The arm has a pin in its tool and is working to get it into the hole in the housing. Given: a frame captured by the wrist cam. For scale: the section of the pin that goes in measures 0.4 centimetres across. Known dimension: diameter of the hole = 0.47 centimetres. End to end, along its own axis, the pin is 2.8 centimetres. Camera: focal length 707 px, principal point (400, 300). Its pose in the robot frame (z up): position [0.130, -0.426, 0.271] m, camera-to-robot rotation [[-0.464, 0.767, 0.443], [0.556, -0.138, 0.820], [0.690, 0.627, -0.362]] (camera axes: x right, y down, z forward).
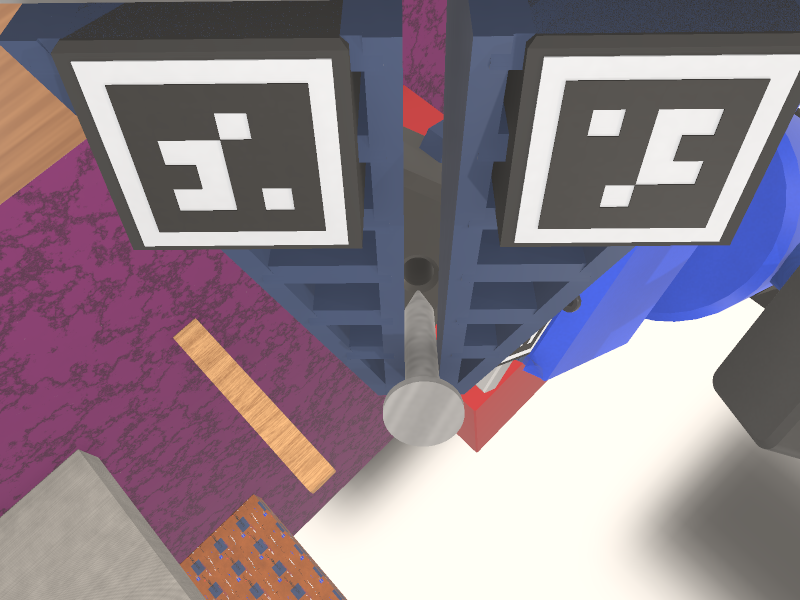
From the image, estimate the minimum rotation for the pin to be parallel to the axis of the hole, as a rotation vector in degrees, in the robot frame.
[0, 1, 1]
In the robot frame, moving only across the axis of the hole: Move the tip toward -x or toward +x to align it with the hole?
-x
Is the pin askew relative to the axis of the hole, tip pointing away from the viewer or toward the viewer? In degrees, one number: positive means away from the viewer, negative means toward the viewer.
0.9
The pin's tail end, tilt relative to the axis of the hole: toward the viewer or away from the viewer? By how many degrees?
Toward, 0.9°
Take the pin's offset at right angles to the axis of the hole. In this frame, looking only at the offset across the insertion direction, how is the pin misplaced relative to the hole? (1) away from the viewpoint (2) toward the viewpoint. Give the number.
1
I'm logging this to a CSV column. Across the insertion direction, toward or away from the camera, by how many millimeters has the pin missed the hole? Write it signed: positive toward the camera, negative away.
-1.3
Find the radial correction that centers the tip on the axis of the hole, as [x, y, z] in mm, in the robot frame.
[-1.1, -0.4, -0.5]
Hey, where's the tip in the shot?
(418, 292)
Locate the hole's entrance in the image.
(417, 274)
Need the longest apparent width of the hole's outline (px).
32 px
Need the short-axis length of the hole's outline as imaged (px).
28 px
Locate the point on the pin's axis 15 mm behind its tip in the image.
(420, 349)
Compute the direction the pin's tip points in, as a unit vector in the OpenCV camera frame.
[0.00, -0.48, 0.88]
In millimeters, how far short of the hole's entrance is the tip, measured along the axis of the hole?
3.1 mm
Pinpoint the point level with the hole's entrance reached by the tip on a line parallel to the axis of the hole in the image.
(417, 282)
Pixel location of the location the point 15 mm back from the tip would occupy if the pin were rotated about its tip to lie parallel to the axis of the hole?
(419, 350)
